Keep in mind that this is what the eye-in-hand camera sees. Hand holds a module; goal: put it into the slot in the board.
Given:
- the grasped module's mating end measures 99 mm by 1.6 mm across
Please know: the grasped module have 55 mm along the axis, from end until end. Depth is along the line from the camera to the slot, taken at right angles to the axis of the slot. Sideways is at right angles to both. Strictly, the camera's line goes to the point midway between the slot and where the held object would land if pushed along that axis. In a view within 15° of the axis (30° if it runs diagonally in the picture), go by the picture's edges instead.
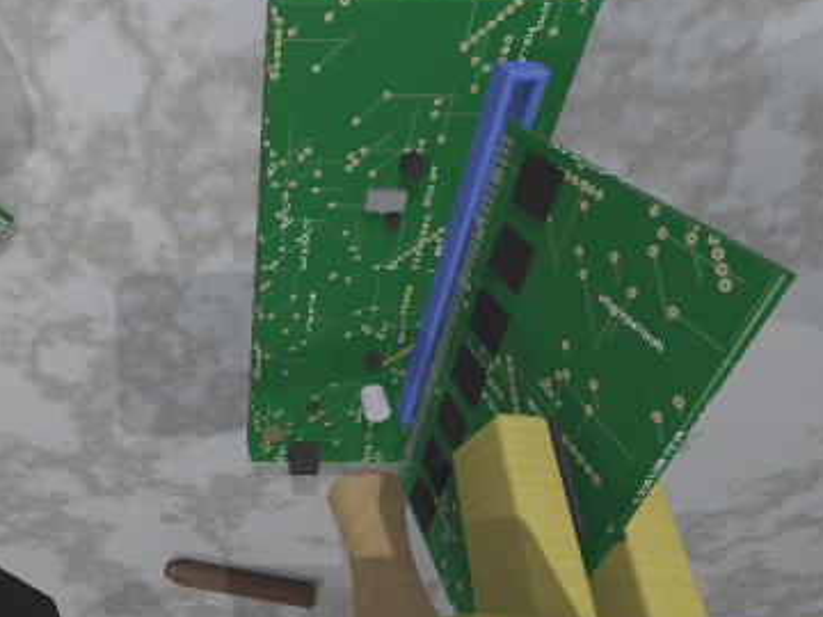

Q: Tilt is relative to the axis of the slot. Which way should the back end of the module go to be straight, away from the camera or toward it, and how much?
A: Away from the camera, 2 degrees.

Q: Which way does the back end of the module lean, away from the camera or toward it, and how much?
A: Toward the camera, 2 degrees.

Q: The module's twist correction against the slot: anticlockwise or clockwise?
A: The twist correction is anticlockwise.

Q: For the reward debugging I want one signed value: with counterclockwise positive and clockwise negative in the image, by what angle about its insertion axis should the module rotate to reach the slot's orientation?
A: 3°

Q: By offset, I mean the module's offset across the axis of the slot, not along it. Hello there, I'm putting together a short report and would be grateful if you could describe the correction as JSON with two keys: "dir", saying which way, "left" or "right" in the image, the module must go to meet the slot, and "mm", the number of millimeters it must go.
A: {"dir": "right", "mm": 8.0}

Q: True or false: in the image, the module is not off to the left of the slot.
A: False

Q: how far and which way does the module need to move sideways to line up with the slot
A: 8.0 mm right

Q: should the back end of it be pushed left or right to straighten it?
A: left

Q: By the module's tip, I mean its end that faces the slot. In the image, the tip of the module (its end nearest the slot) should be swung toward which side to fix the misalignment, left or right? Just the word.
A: right

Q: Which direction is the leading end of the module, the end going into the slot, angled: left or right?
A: left
